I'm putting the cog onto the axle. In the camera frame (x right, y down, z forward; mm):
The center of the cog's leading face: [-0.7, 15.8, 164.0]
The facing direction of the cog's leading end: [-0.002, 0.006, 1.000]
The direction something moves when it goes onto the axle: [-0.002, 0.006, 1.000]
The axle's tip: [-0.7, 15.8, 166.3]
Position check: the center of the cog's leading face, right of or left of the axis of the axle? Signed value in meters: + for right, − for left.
0.0000
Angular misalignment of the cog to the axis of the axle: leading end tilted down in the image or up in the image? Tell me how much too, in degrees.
0.0°
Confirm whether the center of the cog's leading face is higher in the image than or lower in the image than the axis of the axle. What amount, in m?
0.0000 m
